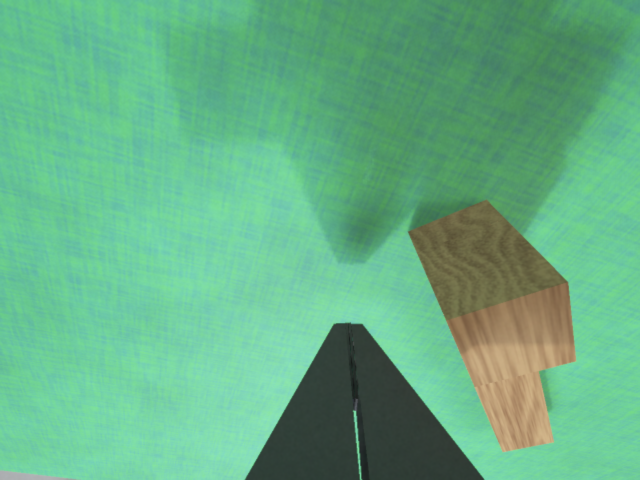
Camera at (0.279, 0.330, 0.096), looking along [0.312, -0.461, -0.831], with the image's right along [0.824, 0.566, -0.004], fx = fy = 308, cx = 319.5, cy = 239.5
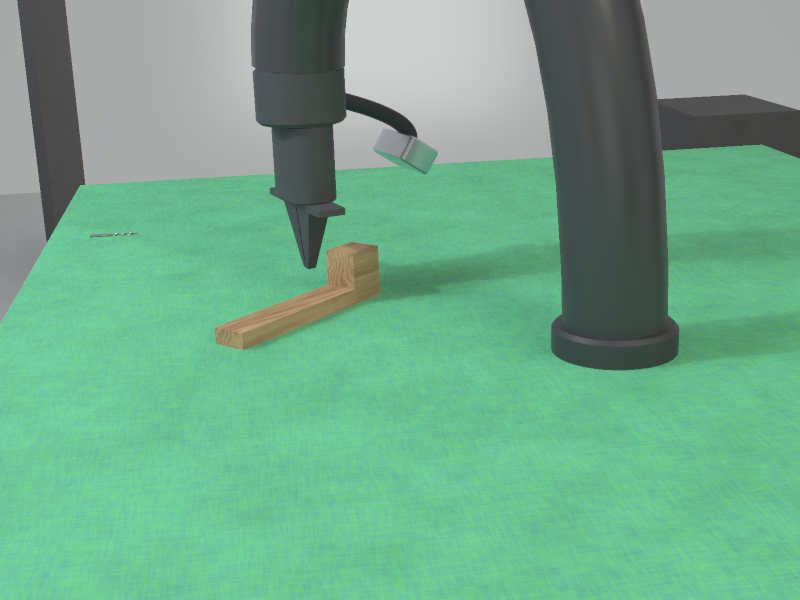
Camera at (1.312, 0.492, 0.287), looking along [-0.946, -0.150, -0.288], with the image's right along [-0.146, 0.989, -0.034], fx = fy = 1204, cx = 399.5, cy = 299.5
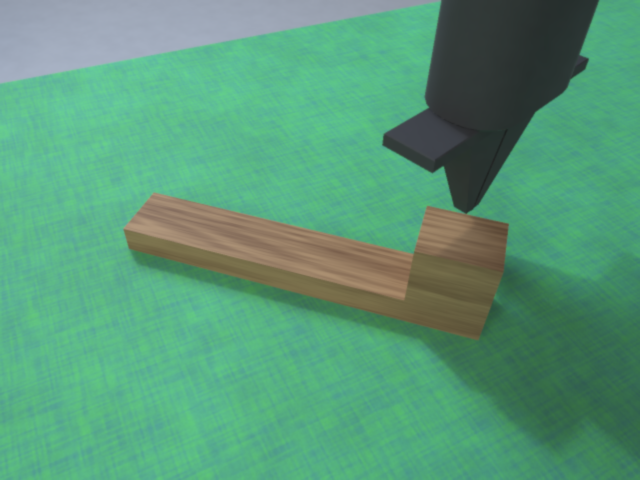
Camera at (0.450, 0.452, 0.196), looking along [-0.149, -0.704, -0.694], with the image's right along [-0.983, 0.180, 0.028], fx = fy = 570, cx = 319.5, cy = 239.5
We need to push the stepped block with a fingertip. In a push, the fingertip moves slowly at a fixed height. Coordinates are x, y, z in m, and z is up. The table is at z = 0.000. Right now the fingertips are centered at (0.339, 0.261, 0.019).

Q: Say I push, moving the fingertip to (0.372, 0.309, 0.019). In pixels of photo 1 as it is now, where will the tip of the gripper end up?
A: (514, 286)

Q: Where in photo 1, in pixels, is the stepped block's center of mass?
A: (495, 346)

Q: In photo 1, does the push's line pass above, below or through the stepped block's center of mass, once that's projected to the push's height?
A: Above it

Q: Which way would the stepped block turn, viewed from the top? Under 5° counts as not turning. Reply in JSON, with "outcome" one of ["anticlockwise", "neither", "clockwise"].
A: {"outcome": "clockwise"}

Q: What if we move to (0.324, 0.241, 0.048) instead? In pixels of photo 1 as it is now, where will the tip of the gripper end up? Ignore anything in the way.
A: (276, 420)

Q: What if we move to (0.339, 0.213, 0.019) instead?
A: (282, 387)

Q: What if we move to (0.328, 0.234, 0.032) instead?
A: (283, 386)

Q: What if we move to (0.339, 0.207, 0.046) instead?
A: (266, 462)
